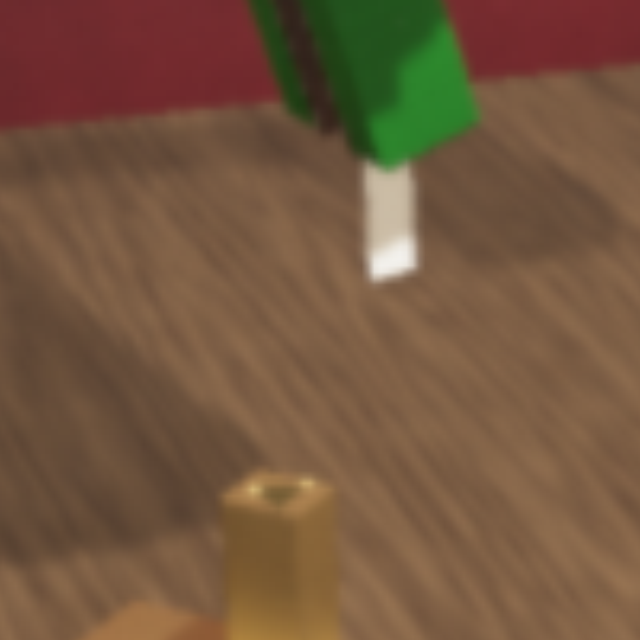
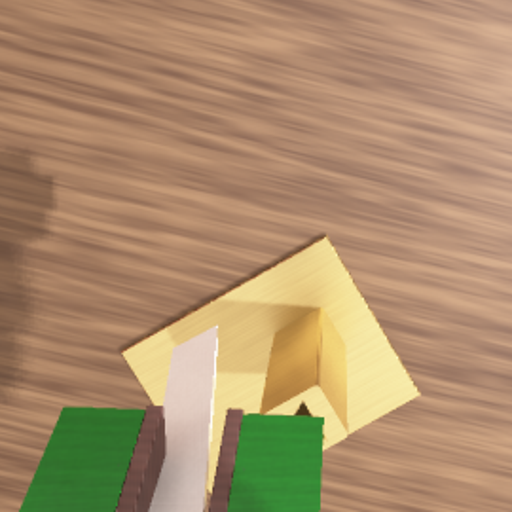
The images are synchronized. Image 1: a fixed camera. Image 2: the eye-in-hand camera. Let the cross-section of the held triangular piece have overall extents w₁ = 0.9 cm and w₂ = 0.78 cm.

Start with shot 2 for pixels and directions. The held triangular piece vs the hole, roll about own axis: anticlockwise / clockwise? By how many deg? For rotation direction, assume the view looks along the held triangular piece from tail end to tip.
33 deg clockwise
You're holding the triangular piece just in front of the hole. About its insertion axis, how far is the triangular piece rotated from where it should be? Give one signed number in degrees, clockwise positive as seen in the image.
+33°
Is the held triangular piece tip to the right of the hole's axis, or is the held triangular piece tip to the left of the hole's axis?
left
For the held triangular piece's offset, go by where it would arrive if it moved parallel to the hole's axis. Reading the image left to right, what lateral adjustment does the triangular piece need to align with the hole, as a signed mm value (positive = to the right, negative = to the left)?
+23.0 mm
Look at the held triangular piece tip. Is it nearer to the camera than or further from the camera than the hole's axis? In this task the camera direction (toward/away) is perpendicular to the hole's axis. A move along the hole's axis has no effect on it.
nearer
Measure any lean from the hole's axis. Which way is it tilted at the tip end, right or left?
left
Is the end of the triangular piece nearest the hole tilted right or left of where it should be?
left
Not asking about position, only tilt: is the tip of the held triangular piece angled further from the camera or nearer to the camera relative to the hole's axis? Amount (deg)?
4 deg nearer
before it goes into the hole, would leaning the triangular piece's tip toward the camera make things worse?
yes
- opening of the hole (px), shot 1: (278, 493)
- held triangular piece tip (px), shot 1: (385, 269)
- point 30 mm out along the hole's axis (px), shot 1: (272, 333)
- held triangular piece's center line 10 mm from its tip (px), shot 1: (383, 220)
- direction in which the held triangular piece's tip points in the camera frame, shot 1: [-0.02, 0.78, 0.63]
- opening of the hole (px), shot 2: (302, 427)
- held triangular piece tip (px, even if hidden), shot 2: (202, 346)
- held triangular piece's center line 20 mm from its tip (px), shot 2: (194, 416)
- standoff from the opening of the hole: 29.3 mm
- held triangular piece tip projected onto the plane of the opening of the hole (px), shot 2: (226, 284)
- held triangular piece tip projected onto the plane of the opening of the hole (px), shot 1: (388, 419)
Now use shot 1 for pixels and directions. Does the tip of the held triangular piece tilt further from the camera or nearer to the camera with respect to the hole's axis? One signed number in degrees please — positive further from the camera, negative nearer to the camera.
8
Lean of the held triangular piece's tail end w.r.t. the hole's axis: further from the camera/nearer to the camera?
nearer
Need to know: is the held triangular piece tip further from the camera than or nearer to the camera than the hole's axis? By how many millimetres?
31.3 mm further
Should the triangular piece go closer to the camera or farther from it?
Closer
